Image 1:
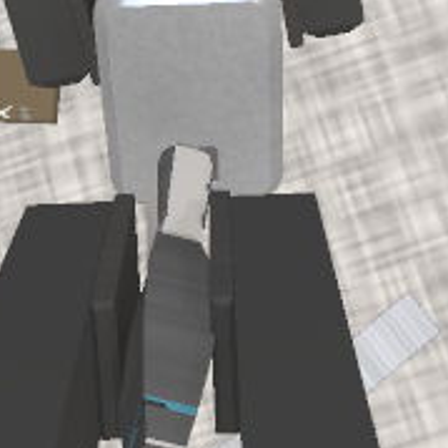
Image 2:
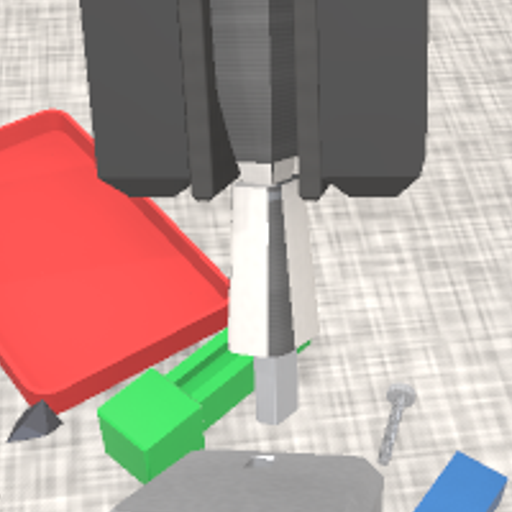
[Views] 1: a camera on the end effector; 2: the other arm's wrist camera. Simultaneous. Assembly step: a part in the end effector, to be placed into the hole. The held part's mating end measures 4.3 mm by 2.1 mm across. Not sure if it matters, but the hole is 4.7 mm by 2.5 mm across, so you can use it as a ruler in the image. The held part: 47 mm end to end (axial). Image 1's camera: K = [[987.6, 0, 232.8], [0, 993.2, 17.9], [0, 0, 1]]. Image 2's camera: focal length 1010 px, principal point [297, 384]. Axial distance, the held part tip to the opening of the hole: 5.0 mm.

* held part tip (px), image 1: [181, 161]
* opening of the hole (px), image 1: [206, 165]
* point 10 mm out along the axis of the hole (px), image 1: [206, 224]
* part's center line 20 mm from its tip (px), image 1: [175, 250]
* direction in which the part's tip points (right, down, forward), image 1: [-0.02, -0.24, 0.97]
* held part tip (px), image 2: [278, 415]
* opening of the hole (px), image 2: [259, 461]
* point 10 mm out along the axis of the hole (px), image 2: [260, 351]
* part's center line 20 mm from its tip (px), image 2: [268, 179]
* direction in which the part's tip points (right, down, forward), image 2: [0.03, 0.93, 0.36]
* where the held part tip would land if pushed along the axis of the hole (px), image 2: [277, 472]
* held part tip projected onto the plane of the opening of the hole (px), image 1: [182, 134]
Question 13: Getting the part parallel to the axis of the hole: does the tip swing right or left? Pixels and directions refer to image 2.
left
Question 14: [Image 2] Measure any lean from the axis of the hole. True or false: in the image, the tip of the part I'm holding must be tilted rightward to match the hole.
False
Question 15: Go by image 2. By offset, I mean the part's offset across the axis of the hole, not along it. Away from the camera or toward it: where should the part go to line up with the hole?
Away from it
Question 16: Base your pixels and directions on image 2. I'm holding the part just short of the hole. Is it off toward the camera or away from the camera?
It's off toward the camera.
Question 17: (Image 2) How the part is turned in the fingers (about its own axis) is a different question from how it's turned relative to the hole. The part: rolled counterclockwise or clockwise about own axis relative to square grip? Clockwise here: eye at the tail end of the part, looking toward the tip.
clockwise
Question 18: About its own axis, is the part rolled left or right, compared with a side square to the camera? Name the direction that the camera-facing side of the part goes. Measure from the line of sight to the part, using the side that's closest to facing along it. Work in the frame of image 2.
left
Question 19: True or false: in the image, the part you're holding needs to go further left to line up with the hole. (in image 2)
True
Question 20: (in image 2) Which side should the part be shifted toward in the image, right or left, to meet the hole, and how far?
Left, 1.6 mm
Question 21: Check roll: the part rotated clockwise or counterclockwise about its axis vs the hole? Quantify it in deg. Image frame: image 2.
18 degrees clockwise
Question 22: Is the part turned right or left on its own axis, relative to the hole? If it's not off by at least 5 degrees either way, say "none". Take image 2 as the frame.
left
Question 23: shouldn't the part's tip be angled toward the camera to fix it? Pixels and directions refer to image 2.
yes
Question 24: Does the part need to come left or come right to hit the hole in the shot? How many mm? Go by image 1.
Right, 2.7 mm
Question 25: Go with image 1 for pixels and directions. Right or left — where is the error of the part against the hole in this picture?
Left
